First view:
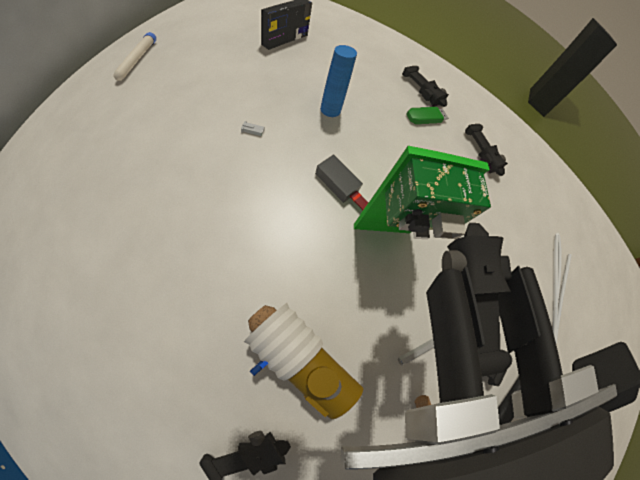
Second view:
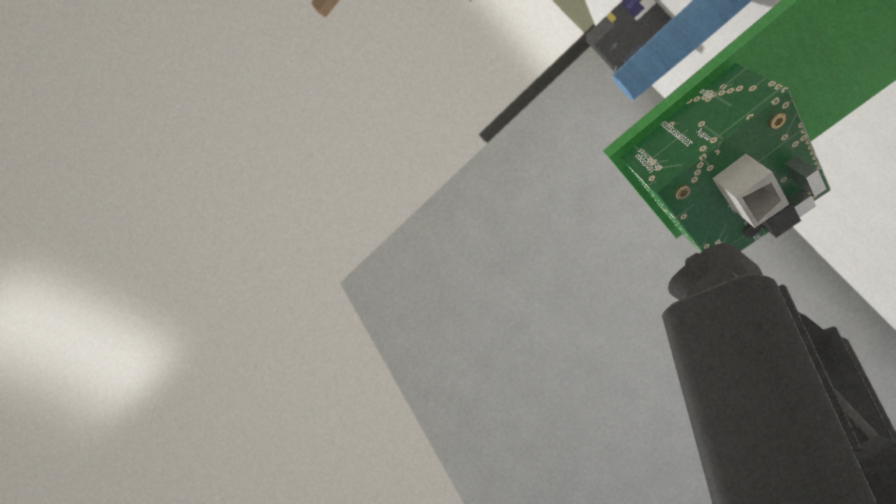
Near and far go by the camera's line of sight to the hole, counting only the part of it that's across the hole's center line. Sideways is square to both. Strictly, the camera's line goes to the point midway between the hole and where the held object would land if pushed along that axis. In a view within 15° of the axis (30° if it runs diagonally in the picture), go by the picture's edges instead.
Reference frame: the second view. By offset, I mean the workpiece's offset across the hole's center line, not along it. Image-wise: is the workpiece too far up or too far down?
Too far down

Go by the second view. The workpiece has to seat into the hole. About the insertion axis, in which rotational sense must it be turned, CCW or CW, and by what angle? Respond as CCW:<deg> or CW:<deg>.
CW:9

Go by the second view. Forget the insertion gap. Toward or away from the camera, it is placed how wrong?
Too much toward the camera
